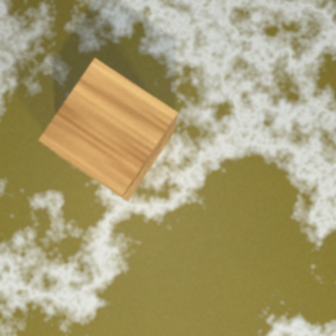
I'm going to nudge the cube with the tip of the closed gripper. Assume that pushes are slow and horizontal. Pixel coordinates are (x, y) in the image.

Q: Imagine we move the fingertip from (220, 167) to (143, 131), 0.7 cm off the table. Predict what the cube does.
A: It slides, and turns counterclockwise by about 25° (seen from above).
